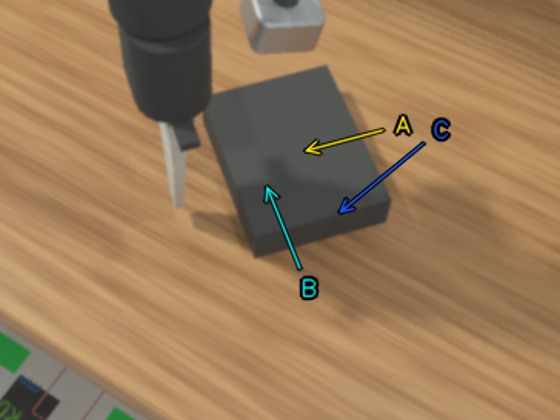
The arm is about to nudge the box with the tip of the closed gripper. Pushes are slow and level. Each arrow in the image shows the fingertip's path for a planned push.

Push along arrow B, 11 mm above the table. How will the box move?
It slides, and turns clockwise by about 15° (seen from above).
